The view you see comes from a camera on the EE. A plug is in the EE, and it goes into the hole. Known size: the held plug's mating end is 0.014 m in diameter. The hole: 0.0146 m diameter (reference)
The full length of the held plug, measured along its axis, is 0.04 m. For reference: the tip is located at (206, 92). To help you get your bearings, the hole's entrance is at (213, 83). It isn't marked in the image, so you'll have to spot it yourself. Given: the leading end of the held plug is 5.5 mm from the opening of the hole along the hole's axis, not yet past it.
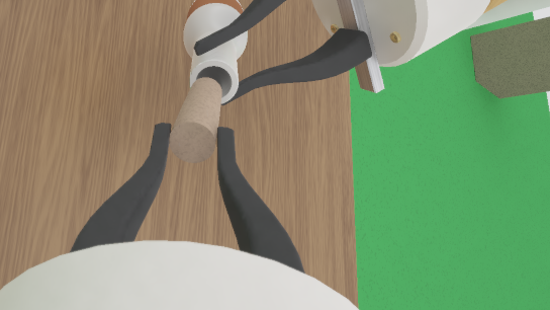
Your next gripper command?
Swing the plug's tail end 5° right, pivoting on its tip. Move the plug 2.7 mm right and 1.7 mm toward the camera. Then slide it straight in.
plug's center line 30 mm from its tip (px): (195, 128)
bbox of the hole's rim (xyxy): [195, 66, 231, 99]
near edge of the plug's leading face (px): (206, 77)
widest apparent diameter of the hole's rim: 36 px
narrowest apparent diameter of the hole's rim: 33 px
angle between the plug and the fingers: 8°
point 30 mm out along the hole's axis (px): (212, 116)
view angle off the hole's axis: 22°
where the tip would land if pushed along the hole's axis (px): (206, 86)
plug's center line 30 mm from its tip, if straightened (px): (203, 128)
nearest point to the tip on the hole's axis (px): (213, 88)
